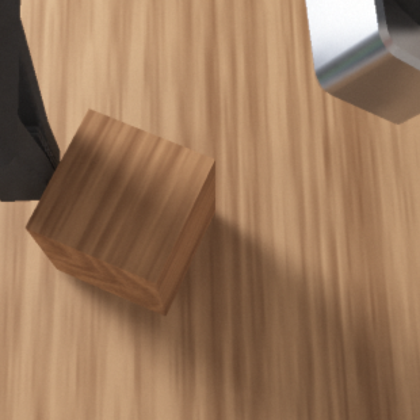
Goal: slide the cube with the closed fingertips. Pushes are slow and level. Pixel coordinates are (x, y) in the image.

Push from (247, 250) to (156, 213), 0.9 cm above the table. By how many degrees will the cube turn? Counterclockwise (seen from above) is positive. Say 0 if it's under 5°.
27
